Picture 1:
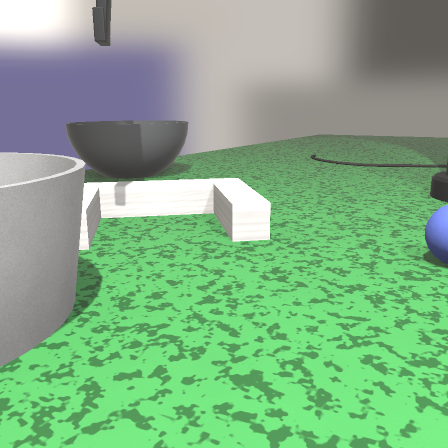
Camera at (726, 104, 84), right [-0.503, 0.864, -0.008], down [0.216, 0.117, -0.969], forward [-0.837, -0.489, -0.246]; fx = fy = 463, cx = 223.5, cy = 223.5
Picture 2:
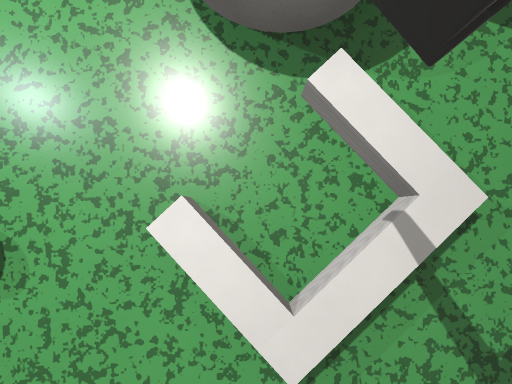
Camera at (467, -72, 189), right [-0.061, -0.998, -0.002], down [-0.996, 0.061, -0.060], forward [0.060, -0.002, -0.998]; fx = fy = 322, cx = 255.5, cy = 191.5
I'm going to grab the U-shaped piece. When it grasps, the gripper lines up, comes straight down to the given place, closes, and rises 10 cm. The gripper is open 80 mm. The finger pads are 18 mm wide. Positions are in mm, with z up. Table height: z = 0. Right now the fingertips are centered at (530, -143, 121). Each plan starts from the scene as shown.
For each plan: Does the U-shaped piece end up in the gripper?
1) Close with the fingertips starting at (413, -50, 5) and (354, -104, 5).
No.
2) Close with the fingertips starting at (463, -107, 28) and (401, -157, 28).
No.
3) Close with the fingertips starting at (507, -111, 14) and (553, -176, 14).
Yes.
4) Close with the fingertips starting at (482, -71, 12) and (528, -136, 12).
No.
